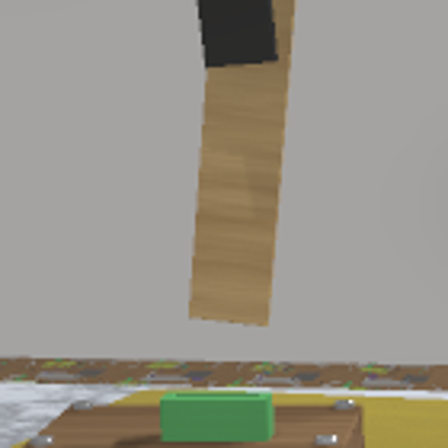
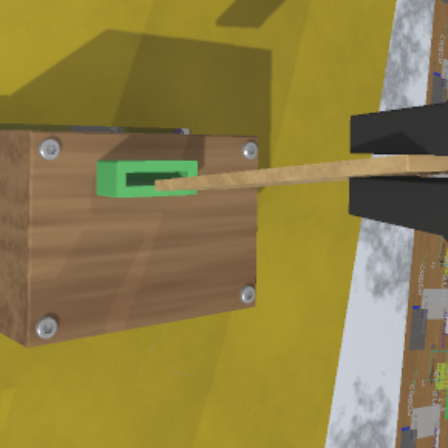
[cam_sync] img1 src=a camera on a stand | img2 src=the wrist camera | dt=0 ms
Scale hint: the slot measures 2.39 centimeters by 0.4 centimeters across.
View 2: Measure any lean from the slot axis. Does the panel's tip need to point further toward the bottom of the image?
No
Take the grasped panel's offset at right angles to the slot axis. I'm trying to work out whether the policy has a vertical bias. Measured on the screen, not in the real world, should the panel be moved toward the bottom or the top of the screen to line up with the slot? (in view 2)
Top
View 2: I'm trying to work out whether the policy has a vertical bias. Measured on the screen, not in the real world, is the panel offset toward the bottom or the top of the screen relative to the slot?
Bottom
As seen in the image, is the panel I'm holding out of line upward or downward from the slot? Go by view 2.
downward
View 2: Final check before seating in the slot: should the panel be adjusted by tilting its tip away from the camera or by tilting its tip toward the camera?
It should be adjusted by tilting its tip 7° toward the camera.
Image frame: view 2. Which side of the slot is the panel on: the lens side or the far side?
the lens side
